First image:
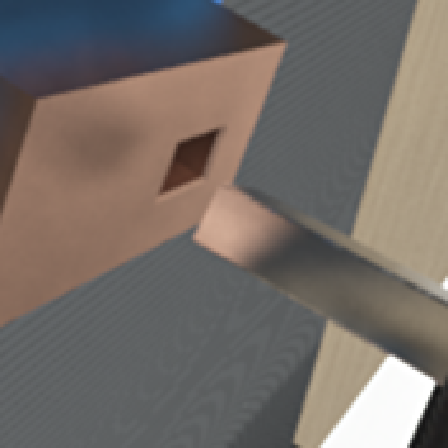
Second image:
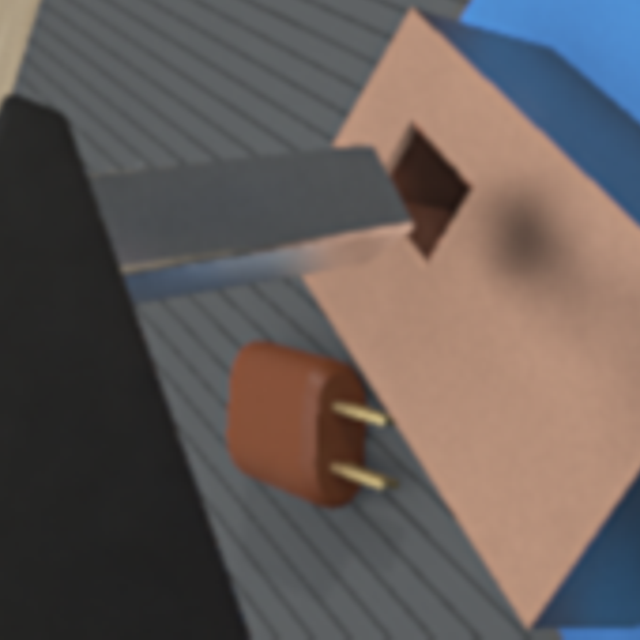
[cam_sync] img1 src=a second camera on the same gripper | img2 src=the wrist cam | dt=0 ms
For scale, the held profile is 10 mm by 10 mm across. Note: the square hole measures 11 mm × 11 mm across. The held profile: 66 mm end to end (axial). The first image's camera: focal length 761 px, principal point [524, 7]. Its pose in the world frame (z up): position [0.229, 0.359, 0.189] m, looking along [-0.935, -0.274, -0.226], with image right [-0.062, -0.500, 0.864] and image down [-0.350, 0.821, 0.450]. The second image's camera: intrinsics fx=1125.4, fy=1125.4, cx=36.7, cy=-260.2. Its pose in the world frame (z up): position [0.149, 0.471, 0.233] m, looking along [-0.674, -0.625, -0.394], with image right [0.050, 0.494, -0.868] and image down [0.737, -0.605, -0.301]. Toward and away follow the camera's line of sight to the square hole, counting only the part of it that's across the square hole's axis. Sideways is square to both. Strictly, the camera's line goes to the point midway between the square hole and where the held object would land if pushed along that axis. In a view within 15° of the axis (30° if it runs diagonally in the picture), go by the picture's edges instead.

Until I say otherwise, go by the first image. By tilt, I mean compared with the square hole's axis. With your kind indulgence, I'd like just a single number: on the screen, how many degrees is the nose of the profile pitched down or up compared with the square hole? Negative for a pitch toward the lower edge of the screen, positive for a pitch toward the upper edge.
-4°
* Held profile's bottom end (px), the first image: [226, 214]
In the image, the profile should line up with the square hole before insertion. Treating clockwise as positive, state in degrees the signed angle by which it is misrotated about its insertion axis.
+23°
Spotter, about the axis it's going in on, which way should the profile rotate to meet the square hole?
Counterclockwise
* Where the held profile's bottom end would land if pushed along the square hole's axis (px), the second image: [447, 218]
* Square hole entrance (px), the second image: [417, 192]
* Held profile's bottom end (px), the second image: [367, 203]
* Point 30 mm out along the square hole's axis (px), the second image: [222, 154]
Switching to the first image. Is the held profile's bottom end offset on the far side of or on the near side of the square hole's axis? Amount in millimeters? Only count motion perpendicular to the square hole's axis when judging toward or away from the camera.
Near side, 3.7 mm
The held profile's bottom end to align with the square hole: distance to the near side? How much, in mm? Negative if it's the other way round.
-3.7
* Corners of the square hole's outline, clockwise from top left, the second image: [412, 127], [467, 188], [422, 261], [372, 196]
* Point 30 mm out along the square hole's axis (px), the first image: [331, 252]
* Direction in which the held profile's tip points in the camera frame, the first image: [-0.87, -0.29, 0.39]
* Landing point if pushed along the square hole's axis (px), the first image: [168, 176]
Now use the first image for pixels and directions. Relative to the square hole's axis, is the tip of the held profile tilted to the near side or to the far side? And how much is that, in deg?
Far side, 13°
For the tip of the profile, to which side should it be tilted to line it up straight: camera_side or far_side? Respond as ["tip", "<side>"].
["tip", "camera_side"]
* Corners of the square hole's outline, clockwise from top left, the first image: [179, 144], [223, 128], [204, 179], [159, 199]
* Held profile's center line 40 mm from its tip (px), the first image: [427, 324]
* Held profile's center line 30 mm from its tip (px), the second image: [149, 234]
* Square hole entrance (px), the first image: [192, 162]
